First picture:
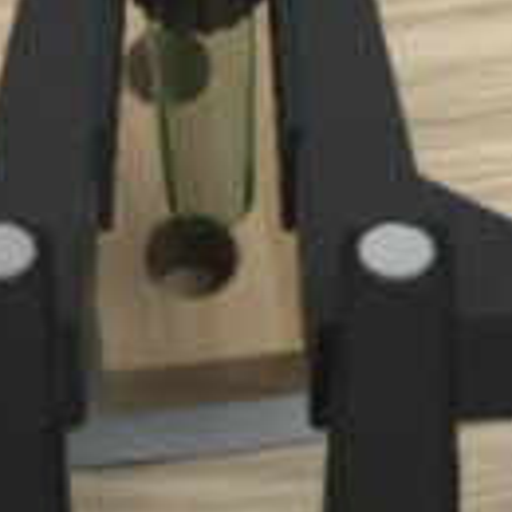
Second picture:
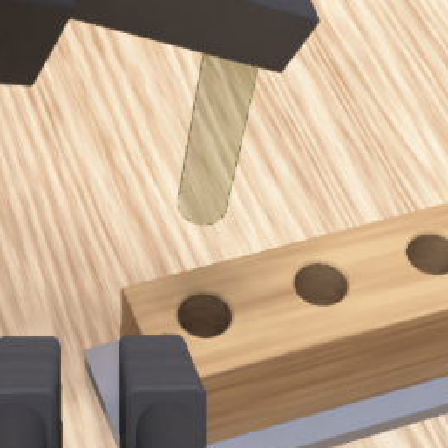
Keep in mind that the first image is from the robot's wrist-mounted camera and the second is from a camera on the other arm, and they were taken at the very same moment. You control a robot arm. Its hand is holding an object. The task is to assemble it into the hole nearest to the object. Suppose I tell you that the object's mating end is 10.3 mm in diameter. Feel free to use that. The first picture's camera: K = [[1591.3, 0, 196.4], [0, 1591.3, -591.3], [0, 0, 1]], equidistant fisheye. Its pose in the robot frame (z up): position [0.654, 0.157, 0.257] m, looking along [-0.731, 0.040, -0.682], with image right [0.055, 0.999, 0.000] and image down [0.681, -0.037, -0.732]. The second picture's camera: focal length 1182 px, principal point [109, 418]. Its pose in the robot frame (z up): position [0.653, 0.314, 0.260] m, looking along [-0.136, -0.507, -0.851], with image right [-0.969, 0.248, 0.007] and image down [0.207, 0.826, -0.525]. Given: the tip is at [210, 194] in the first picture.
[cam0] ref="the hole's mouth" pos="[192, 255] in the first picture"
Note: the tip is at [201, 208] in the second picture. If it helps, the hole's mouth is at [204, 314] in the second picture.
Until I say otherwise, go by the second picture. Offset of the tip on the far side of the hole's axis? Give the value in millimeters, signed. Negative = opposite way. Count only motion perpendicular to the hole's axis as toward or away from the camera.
-3.5

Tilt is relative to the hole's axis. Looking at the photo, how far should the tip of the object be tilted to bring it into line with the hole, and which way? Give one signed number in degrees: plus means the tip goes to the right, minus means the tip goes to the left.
4°

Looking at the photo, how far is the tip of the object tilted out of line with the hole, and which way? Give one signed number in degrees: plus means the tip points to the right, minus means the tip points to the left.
-4°
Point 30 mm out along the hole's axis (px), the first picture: [191, 186]
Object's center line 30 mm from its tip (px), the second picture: [224, 92]
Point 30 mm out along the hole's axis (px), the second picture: [215, 228]
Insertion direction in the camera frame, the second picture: [-0.01, 0.52, 0.85]
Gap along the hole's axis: 39.7 mm
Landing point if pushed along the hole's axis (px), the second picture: [188, 324]
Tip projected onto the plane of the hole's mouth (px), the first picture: [208, 284]
